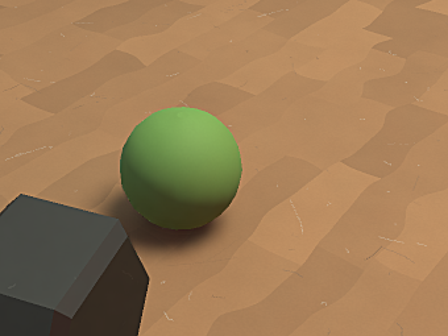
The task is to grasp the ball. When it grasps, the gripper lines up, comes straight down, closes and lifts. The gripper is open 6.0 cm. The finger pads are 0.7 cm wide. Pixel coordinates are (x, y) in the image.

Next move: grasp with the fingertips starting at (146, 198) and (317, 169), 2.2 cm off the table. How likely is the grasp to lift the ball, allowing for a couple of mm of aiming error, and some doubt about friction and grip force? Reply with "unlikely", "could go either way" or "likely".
unlikely
